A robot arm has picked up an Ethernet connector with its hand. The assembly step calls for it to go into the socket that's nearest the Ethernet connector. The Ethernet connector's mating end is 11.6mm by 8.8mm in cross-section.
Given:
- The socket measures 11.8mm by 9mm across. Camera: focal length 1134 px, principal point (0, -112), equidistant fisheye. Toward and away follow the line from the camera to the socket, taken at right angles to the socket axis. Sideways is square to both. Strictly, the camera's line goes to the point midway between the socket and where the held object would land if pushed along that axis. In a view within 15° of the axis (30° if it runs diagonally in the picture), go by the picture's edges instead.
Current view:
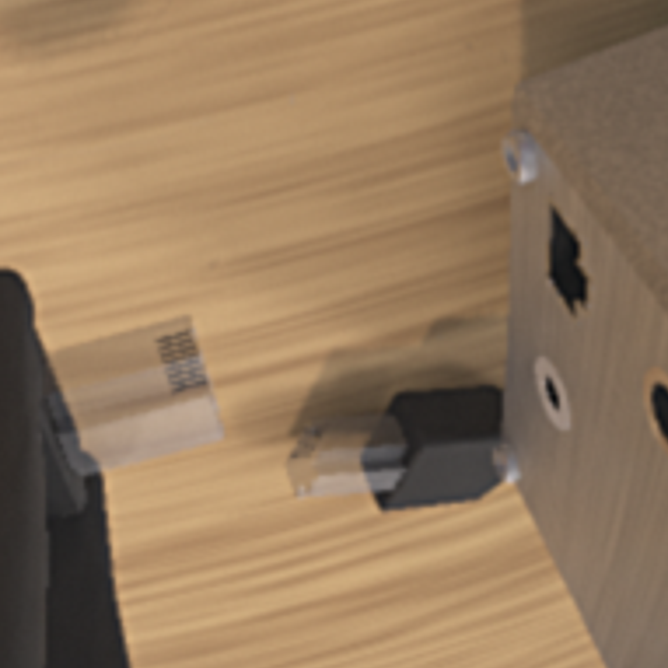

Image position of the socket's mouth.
(564, 261)
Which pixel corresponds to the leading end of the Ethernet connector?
(208, 376)
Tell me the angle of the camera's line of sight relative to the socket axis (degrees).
70
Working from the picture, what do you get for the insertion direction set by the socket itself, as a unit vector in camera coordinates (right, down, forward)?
[0.96, -0.28, -0.03]
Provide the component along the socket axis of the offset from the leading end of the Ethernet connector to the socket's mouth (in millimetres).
40.1
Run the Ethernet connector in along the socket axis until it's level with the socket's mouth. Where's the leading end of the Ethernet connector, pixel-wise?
(581, 246)
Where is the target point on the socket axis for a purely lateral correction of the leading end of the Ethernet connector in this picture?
(208, 384)
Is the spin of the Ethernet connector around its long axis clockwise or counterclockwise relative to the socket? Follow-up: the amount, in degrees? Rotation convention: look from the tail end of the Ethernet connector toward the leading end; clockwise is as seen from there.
9° counterclockwise
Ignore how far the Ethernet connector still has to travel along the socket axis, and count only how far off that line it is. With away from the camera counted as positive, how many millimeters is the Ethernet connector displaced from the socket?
-6.5 mm
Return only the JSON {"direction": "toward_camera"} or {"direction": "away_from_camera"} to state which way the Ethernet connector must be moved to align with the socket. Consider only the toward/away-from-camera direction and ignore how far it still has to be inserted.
{"direction": "away_from_camera"}
